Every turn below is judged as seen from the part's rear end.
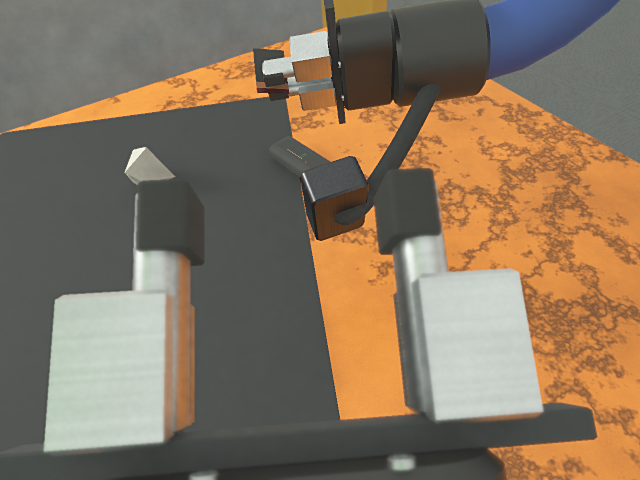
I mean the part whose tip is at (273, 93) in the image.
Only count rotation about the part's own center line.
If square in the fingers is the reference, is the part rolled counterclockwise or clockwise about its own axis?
Counterclockwise
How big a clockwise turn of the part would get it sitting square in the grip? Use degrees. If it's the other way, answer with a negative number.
18
